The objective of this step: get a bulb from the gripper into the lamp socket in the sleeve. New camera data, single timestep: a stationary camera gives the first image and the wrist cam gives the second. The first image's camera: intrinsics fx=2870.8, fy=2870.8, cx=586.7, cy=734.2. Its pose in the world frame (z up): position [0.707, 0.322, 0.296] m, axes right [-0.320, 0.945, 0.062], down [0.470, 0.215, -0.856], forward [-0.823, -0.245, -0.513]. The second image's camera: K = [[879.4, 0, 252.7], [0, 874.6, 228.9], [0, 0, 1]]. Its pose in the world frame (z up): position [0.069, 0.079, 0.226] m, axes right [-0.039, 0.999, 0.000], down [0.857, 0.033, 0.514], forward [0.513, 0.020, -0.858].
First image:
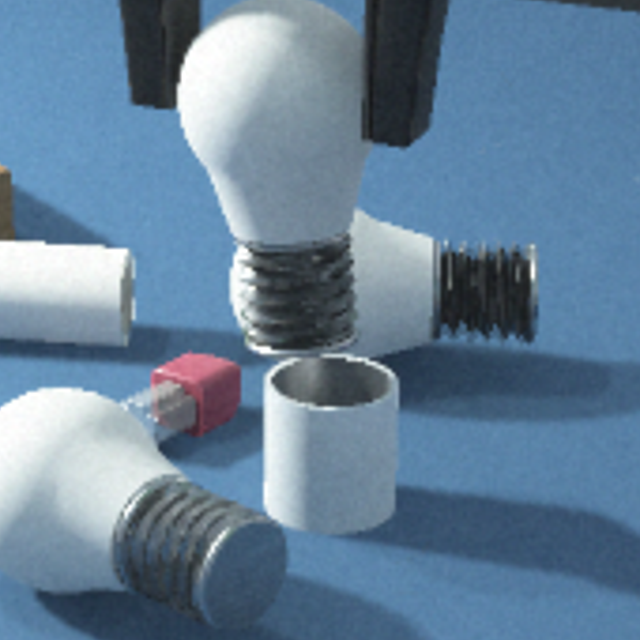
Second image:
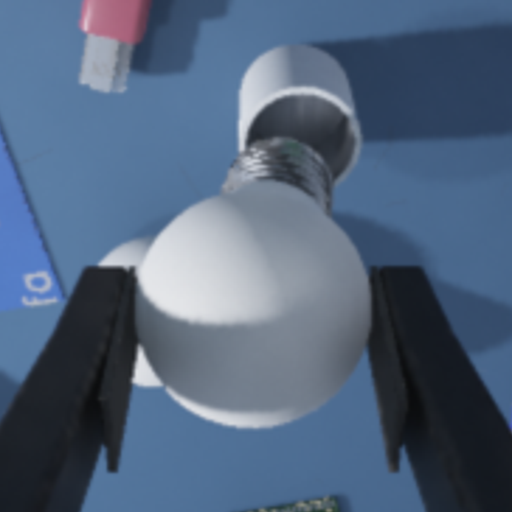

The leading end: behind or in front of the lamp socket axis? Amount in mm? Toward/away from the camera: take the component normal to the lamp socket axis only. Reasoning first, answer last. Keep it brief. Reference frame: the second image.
The second image: leading end at (280, 185), lamp socket at (300, 144)
The first image: leading end at (302, 342), lamp socket at (331, 381)
Let g be the gap along the axis, d the offset away from the second image's camera, and s the offset to the right in the second image
s ≈ -5.5 mm
In the second image it looks 9.1 mm out along the axis: 0.43 g + 0.9 d + 0.03 s = 9.1
In the first image it looks 8.5 mm out along the axis: 0.91 g - 0.39 d - 0.11 s = 8.5
Solving: g = 10.9 mm, d = 5.1 mm
So: 5.1 mm behind
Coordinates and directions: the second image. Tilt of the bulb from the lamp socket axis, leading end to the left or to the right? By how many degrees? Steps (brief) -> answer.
Leading end at (280, 185)
50 mm back along its center line: (255, 296)
If it were straight, that would be at (287, 309)
The difference has a component of 30.5 px to the left
At about 5.32 px/mm, that's 30.5 / 5.32 = 5.7 mm
Its tail end leans asin(5.7 / 50) = 7° that way, so its leading end points to the right
So: 7 degrees right
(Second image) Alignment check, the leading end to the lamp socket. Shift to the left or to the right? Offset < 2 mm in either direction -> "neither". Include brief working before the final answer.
Leading end at (280, 185), lamp socket at (300, 144)
Gap along the axis ≈ 10.8 mm
Pushed straight in, it lands at (279, 164)
Its miss has a component of 22.5 px to the left
Scale that way ≈ 4.07 px/mm
Offset = 22.5 / 4.07 = 5.5 mm
So: Right
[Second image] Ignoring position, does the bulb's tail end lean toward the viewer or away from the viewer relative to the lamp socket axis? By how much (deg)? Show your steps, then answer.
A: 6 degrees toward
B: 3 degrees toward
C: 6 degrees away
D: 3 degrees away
If it were straight, the bulb would be seen about 28° from end-on
It's seen about 25° from end-on
Its tail end leans 28 - 25 = 3° toward the viewer, so its leading end points away from the viewer
So: B
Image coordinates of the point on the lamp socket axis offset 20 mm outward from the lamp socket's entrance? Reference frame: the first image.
(333, 298)
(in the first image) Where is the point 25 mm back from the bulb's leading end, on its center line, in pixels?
(292, 231)
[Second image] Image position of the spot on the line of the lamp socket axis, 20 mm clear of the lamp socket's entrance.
(304, 182)
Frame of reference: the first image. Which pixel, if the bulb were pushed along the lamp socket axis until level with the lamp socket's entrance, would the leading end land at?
(301, 387)
